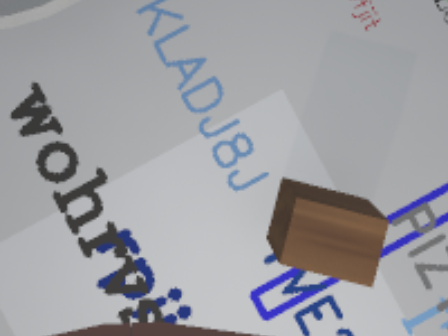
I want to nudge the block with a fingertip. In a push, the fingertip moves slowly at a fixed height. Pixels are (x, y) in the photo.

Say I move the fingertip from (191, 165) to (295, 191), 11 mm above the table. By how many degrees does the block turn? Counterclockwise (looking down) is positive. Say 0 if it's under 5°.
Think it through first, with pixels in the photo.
In the photo, it goes mostly right.
The center of mass is at (325, 230).
The push's line passes above the center of mass.
Pushing right, above the center of mass, turns it clockwise.
Answer: -25
